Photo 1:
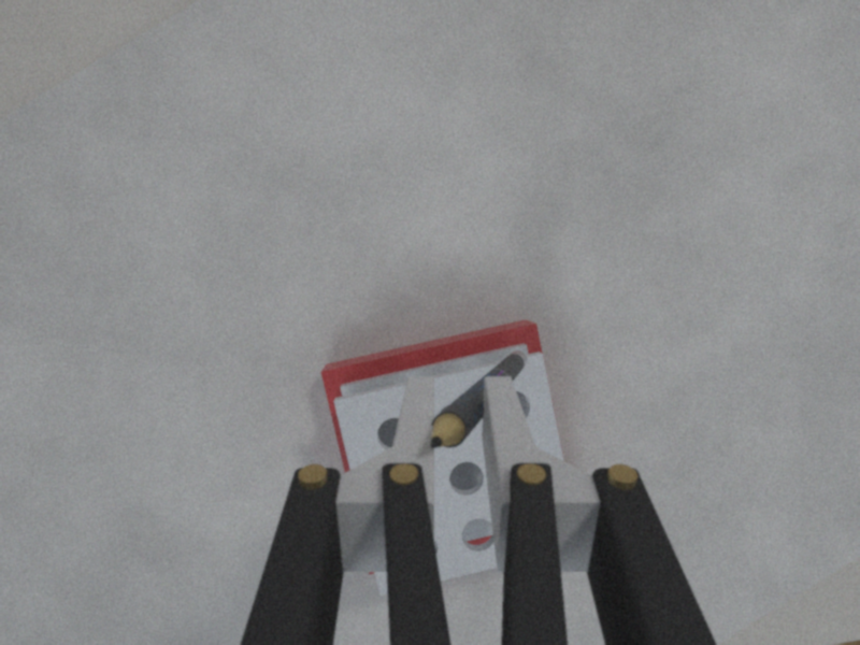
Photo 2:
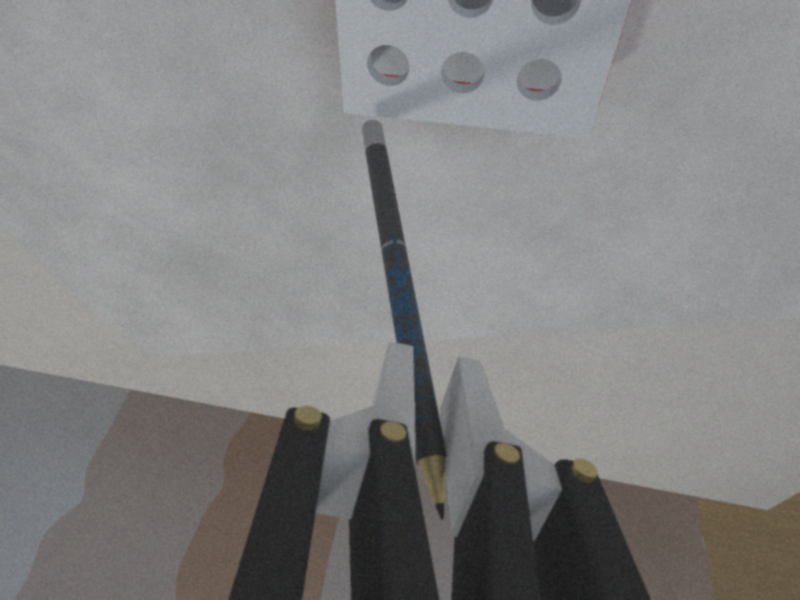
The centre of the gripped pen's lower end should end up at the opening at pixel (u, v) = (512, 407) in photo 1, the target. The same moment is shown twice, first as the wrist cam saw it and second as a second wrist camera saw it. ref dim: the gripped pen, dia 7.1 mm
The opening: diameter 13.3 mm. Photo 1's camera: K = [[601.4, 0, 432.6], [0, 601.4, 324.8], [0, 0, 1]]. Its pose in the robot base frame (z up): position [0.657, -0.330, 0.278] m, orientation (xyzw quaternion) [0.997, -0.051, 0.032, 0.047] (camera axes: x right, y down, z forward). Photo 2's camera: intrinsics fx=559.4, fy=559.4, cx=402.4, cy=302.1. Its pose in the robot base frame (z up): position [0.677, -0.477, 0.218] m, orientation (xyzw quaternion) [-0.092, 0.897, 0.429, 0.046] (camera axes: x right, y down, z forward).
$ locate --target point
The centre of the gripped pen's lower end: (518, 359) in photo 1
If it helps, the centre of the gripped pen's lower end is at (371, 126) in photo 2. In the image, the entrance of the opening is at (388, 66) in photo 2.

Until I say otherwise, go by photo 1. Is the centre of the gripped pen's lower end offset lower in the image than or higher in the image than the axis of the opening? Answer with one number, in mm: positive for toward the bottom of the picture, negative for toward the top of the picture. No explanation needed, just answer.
-19.2
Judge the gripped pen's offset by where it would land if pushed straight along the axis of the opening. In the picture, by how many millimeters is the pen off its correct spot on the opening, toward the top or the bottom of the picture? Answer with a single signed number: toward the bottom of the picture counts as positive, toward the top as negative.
-19.2 mm
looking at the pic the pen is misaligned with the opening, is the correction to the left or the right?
to the left
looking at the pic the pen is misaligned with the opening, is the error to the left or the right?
to the right
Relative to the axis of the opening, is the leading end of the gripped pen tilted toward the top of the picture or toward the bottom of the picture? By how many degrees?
down, 1°
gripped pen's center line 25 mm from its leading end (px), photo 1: (509, 368)
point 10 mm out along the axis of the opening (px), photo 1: (518, 414)
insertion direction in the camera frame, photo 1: [-0.07, -0.09, 0.99]
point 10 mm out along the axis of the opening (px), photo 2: (382, 82)
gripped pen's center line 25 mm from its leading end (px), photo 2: (381, 179)
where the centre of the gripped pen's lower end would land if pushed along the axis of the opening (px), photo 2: (374, 118)
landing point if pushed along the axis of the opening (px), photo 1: (515, 357)
